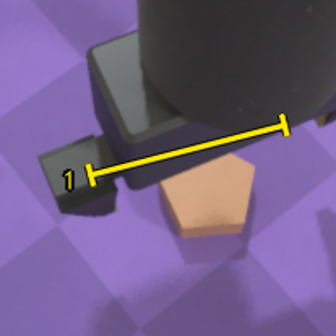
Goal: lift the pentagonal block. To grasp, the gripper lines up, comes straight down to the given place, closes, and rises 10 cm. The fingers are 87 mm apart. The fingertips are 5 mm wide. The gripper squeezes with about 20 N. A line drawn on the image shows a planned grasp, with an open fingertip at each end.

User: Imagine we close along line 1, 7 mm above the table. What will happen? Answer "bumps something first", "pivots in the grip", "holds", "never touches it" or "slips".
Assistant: slips
